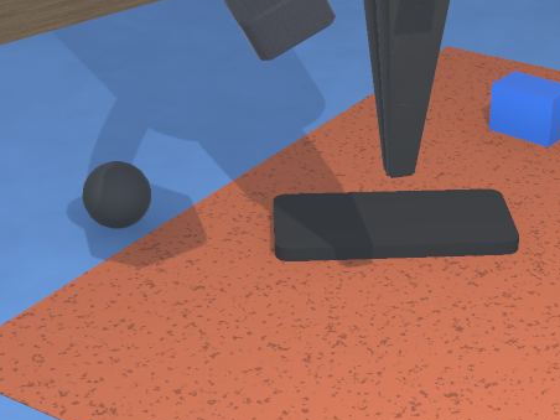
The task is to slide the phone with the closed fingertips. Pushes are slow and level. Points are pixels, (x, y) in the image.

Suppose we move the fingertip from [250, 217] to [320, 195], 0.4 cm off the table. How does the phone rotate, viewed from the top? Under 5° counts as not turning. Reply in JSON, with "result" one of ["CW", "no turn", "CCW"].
{"result": "CW"}
